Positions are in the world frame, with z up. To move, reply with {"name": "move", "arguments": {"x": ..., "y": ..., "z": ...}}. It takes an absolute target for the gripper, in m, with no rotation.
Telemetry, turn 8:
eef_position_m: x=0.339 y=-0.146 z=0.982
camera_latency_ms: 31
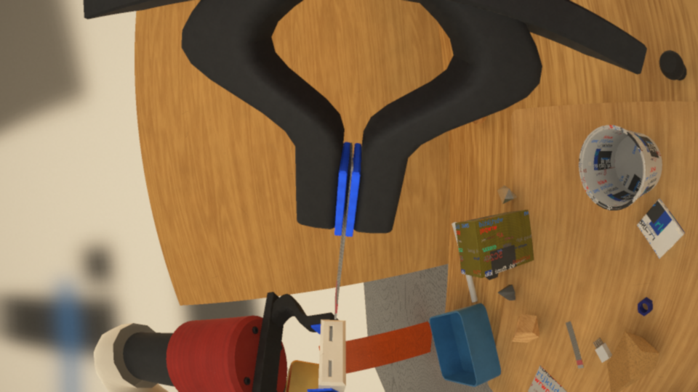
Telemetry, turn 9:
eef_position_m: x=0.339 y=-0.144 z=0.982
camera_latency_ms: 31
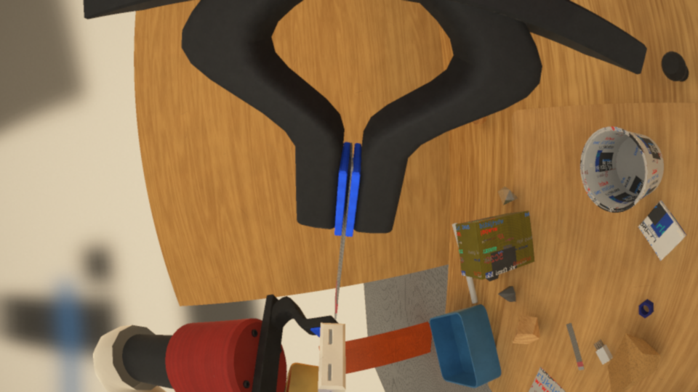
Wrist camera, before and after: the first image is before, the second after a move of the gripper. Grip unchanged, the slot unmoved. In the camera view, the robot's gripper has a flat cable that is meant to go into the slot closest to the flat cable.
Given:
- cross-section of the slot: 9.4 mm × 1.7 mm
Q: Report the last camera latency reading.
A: 31 ms
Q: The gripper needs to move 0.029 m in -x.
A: {"name": "move", "arguments": {"x": 0.310, "y": -0.144, "z": 0.982}}
